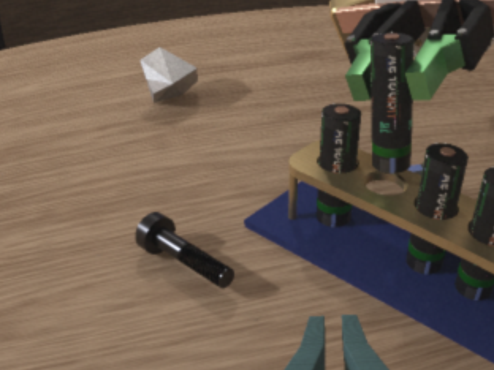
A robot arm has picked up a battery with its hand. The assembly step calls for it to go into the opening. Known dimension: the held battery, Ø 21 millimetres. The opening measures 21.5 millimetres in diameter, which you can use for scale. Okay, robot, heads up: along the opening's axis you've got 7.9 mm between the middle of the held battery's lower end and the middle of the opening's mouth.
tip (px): (391, 164)
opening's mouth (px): (385, 182)
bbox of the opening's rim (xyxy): [365, 171, 405, 194]
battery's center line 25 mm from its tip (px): (391, 121)
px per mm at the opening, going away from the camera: 1.0
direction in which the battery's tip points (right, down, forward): [0.08, 0.77, 0.63]
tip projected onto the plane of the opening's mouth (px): (389, 176)
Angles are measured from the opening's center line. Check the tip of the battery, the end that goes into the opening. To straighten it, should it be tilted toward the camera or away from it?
Away from it
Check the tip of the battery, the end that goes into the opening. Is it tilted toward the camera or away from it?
Toward the camera
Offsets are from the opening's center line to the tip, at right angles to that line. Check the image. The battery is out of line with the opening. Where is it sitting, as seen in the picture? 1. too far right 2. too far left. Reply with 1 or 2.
1
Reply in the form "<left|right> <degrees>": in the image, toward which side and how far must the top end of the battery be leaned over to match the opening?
right 6
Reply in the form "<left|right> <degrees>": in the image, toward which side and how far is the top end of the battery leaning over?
left 6
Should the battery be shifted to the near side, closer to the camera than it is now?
Yes
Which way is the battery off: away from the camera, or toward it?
away
